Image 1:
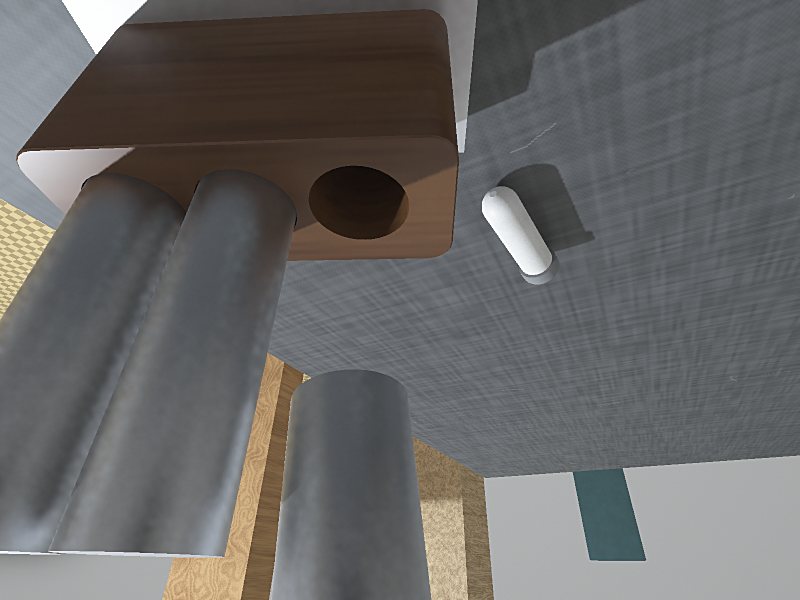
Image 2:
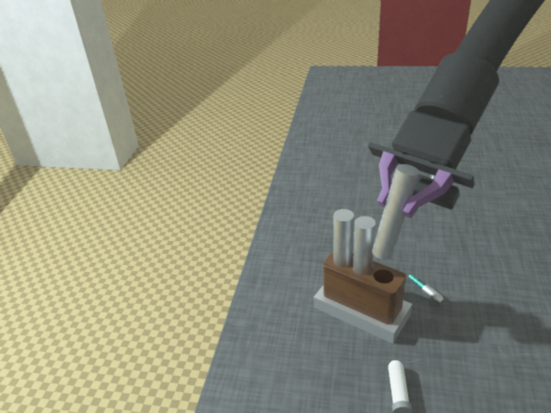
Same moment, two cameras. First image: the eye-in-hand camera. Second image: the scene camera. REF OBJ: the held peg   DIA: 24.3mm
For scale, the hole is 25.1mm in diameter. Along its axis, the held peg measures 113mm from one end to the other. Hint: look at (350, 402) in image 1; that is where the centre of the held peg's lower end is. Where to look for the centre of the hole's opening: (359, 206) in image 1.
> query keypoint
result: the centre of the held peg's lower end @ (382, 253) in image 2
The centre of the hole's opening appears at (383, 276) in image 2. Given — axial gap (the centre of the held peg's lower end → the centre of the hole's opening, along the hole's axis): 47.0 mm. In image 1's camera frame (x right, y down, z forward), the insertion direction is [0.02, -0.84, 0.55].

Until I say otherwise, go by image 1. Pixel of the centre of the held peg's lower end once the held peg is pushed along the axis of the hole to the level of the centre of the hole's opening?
(364, 234)
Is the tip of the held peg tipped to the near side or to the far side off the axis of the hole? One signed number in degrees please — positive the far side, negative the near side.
11
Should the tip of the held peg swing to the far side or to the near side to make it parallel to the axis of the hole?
near side
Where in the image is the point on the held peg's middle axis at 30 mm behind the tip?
(352, 568)
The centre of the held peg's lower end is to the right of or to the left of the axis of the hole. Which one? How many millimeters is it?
right, 2.1 mm
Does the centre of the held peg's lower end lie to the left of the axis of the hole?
no
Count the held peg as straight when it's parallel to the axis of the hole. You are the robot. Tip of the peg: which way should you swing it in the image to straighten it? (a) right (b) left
a
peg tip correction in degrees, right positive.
5
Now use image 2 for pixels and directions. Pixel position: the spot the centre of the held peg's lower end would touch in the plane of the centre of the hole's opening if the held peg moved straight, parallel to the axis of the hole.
(380, 281)
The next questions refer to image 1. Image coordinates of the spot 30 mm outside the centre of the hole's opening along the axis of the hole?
(349, 307)
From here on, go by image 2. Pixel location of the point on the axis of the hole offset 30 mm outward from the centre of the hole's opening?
(385, 258)
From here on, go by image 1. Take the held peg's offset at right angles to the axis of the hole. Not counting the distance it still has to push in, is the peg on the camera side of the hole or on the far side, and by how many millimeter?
On the far side, 10.1 mm.
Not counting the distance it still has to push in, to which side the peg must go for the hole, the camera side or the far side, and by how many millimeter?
To the camera side, 10.1 mm.
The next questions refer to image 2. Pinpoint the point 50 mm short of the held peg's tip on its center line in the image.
(392, 218)
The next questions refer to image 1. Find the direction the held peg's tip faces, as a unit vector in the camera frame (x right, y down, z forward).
[-0.09, -0.73, 0.68]
